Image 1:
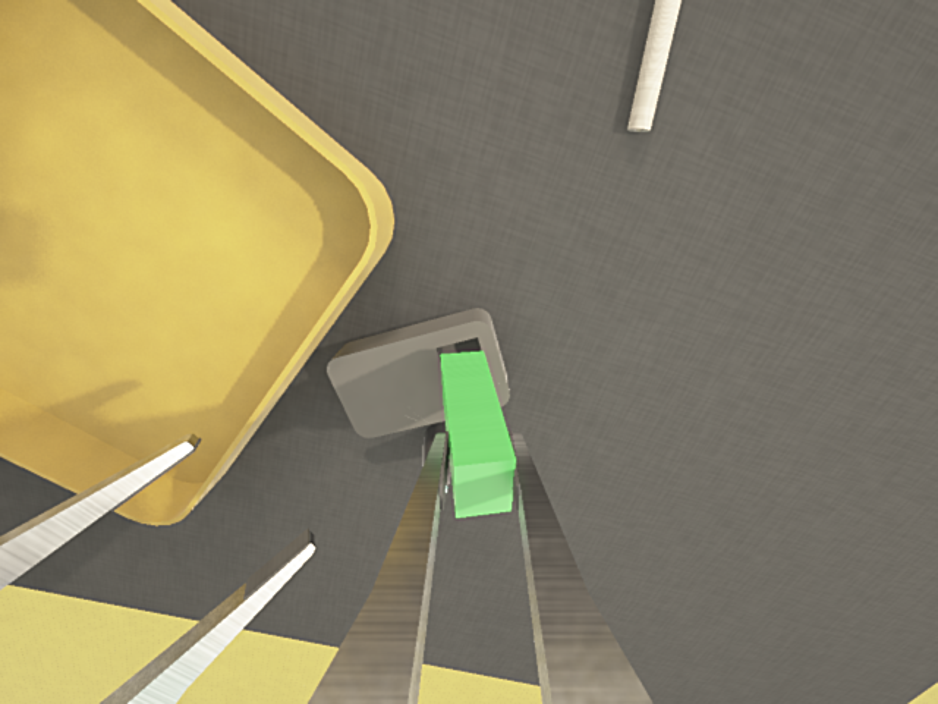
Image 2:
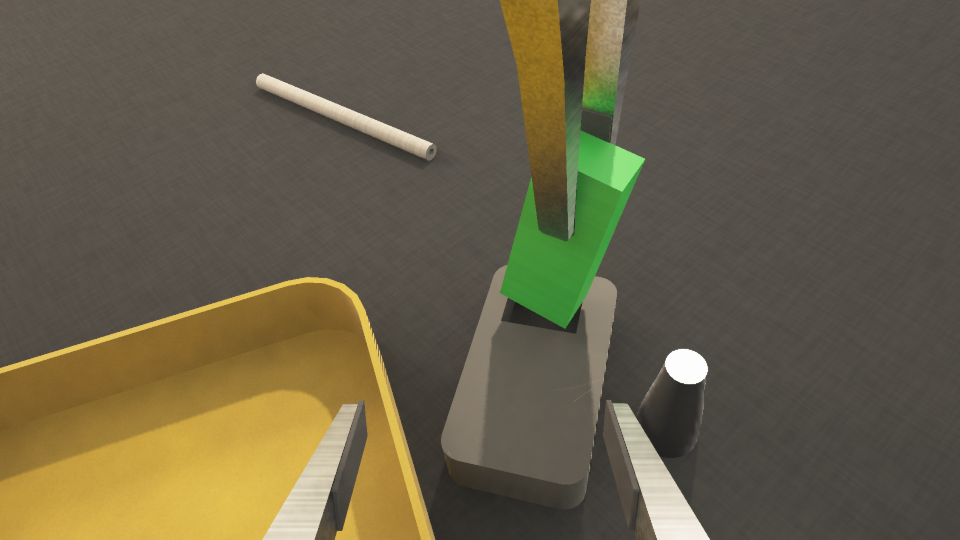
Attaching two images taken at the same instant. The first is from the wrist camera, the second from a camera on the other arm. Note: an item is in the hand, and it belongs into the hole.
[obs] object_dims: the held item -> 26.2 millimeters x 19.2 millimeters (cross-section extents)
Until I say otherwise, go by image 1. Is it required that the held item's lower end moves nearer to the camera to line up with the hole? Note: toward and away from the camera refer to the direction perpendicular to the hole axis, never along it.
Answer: Yes
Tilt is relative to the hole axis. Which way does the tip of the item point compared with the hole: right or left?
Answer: Left
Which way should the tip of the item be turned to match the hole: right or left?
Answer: Right
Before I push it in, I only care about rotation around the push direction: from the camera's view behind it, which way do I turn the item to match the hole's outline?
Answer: Counterclockwise
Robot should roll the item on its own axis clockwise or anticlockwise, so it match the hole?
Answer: anticlockwise
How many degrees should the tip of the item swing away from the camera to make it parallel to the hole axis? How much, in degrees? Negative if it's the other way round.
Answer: +10
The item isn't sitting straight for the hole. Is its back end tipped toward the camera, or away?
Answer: Away
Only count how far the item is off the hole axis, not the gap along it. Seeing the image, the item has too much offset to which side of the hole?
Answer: The left
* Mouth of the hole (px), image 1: (464, 368)
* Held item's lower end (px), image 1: (462, 376)
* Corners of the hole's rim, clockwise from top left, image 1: (435, 348), (477, 337), (492, 387), (453, 397)
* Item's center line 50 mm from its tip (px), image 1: (479, 461)
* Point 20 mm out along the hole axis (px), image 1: (463, 388)
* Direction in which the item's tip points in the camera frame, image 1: [-0.14, -0.55, 0.83]
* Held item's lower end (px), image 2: (543, 294)
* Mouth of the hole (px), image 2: (543, 305)
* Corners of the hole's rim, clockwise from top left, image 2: (513, 278), (585, 289), (576, 333), (500, 320)
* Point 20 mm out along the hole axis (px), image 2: (543, 269)
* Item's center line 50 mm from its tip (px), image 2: (581, 187)
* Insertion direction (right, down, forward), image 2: [0.08, 0.65, 0.76]
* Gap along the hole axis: 8 mm
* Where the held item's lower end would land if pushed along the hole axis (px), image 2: (543, 307)
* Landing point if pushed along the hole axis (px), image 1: (463, 369)
